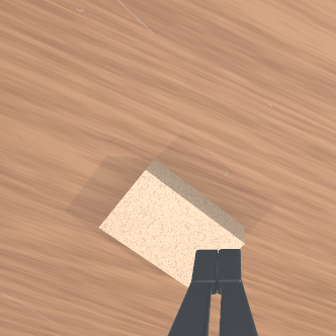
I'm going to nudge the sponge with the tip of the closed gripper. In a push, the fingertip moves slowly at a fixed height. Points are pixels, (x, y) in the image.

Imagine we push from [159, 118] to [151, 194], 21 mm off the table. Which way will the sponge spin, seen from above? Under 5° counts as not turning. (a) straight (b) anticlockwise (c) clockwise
b

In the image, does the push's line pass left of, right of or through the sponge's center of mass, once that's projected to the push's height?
Left of it

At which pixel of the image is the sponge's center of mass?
[175, 226]

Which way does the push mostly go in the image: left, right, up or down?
down
